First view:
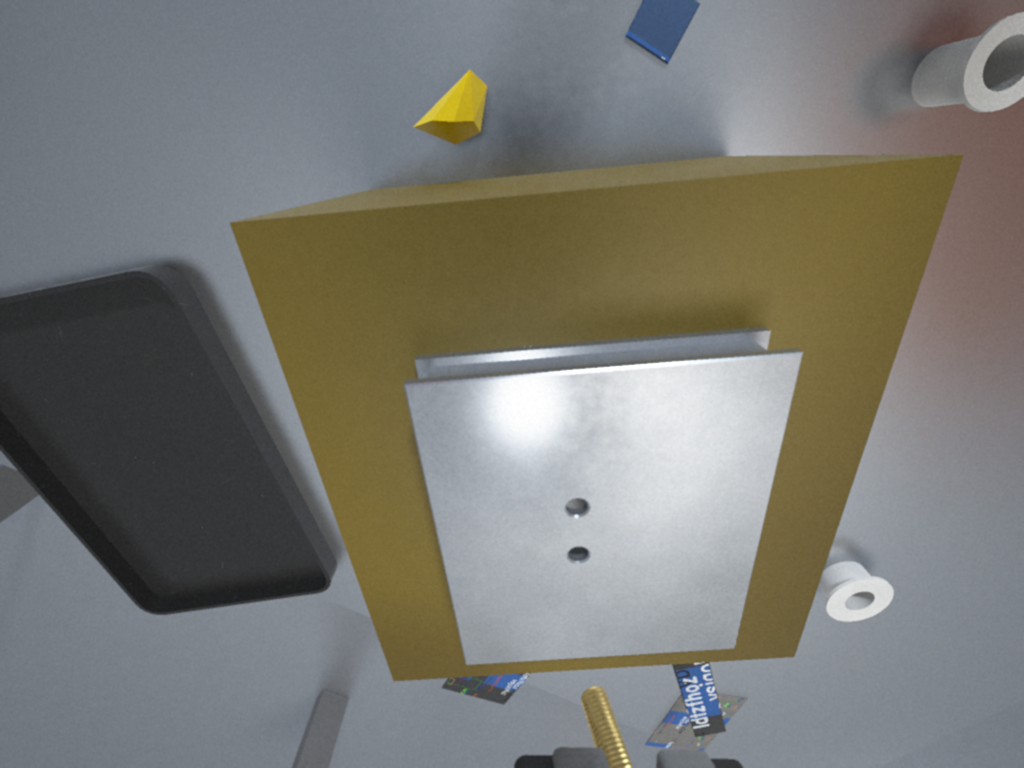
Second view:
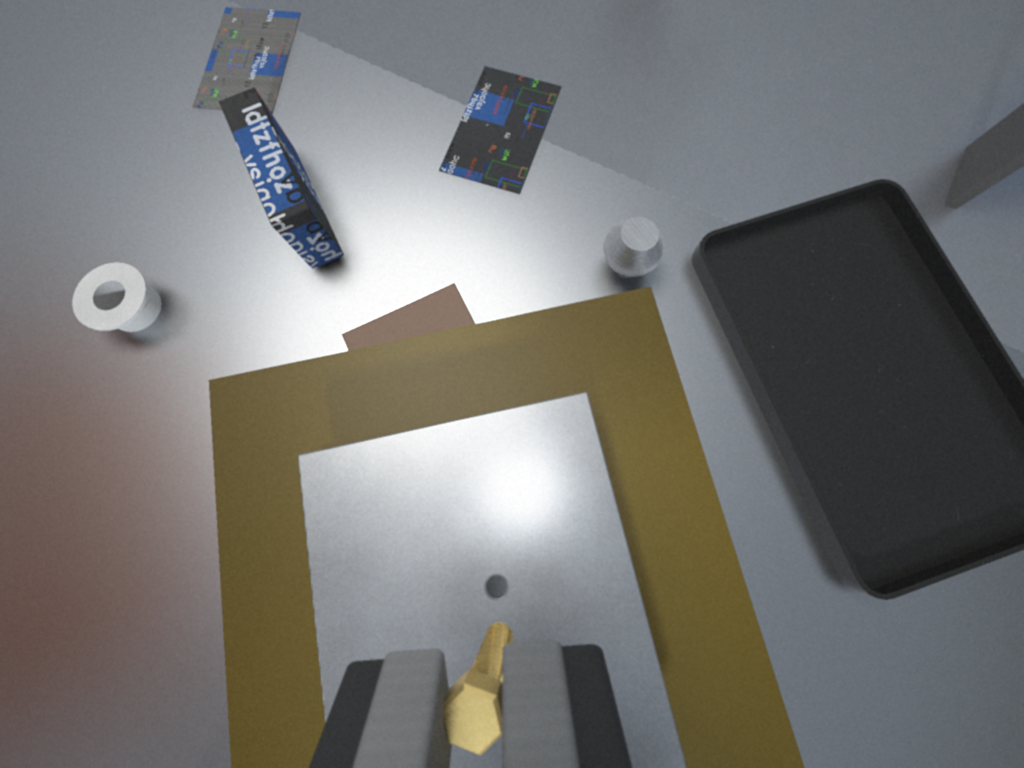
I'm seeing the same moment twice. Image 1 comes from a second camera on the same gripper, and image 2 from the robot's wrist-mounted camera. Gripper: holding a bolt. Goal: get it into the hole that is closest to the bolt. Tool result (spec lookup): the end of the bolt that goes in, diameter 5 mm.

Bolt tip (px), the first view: x=593, y=695
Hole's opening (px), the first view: x=578, y=555
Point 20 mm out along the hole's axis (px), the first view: x=591, y=629
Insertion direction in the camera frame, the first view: [-0.01, -0.46, 0.89]
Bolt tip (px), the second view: x=499, y=635
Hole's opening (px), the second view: x=496, y=587
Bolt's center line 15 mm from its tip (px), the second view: x=482, y=687
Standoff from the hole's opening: 34.0 mm
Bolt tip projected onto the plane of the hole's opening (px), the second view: x=505, y=592
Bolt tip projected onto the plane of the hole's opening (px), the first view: x=570, y=551
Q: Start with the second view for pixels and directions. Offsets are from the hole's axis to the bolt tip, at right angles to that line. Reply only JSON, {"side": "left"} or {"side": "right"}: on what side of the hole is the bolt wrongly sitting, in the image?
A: {"side": "right"}
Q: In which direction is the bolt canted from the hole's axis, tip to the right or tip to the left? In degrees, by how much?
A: 7° right
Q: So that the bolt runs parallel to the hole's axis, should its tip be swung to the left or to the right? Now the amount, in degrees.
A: 7° left
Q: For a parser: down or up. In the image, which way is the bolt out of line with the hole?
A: down
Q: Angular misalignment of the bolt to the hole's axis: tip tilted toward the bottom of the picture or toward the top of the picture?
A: Up
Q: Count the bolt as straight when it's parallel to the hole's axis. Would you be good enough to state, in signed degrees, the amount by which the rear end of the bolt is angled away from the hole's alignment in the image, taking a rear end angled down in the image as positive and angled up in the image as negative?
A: +10°
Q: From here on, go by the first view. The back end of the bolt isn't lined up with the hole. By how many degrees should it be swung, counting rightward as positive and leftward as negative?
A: -10°
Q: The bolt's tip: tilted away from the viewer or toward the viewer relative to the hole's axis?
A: Away
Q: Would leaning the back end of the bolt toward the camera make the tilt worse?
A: Yes
